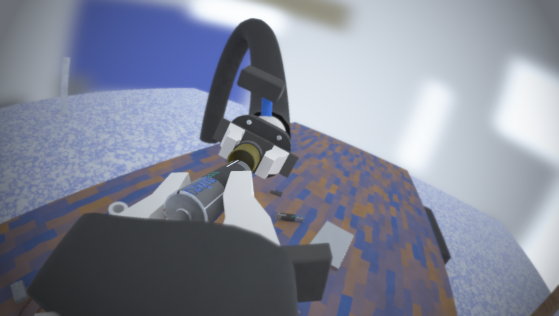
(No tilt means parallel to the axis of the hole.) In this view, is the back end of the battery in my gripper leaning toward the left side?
Yes
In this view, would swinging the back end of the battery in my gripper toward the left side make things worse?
Yes
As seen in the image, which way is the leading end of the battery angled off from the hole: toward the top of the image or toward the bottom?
bottom
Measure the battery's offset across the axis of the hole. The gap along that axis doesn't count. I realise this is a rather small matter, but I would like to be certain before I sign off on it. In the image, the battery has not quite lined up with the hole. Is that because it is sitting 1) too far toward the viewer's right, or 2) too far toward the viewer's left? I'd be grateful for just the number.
1
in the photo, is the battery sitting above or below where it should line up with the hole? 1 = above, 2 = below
2
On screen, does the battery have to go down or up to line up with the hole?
Up
